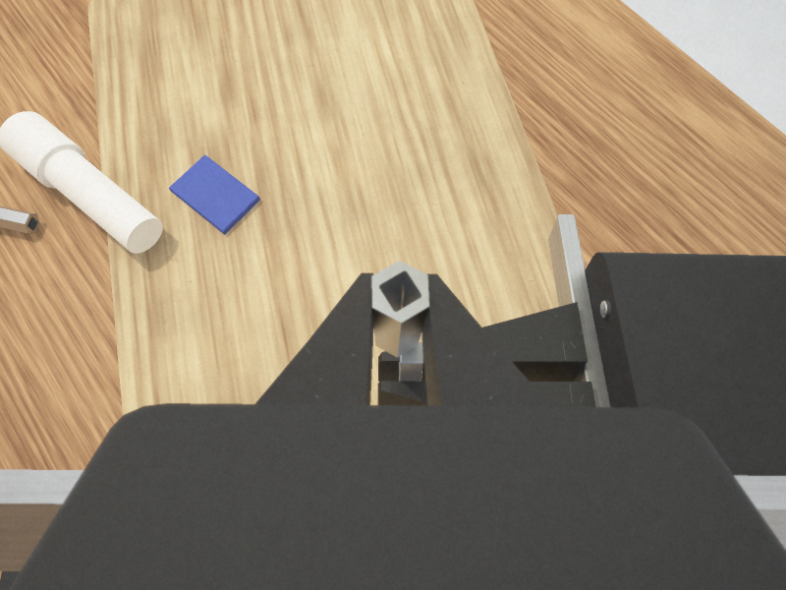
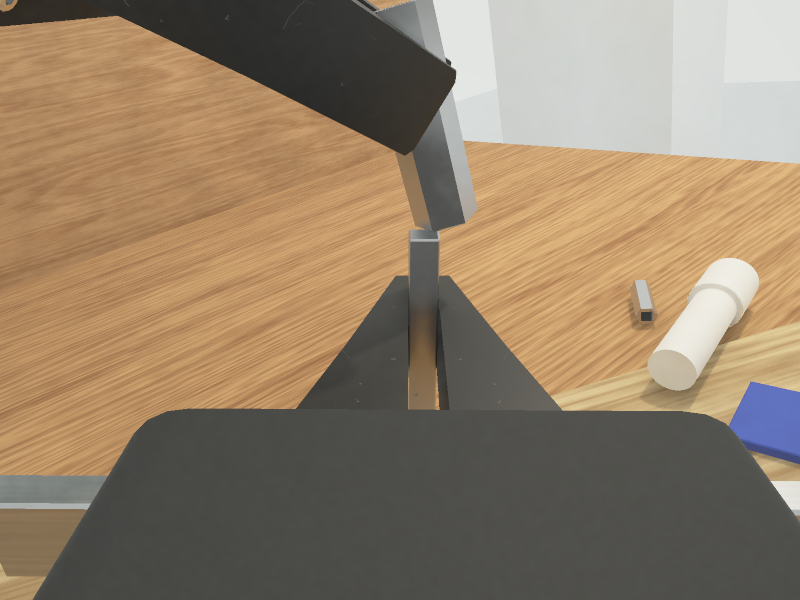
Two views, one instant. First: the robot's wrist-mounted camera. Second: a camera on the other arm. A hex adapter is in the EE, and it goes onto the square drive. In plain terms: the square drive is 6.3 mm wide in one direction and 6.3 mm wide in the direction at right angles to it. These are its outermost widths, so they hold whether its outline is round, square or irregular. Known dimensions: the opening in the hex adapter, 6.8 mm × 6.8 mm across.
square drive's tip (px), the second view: [424, 234]
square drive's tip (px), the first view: [411, 352]
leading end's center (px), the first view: [396, 333]
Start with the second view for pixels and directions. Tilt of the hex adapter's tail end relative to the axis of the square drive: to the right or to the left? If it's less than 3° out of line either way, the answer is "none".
left
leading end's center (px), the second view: [446, 218]
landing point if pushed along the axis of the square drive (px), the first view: [396, 336]
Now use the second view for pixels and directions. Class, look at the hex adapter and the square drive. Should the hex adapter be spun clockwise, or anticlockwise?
clockwise
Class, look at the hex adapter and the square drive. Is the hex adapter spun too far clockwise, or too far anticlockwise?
anticlockwise
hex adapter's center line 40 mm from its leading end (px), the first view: [400, 292]
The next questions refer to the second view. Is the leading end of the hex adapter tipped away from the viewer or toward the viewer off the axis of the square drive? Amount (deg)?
away, 1°
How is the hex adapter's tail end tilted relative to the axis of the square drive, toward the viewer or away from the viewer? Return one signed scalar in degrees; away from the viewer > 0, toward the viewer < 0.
-1
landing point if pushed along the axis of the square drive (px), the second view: [446, 226]
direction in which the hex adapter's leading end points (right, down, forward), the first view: [-0.01, 0.27, 0.96]
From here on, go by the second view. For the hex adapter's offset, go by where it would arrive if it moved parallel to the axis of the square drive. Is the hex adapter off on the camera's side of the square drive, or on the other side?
the other side
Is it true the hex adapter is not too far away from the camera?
No
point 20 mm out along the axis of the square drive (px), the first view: [414, 317]
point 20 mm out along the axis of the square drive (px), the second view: [425, 134]
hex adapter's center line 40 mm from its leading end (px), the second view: [396, 14]
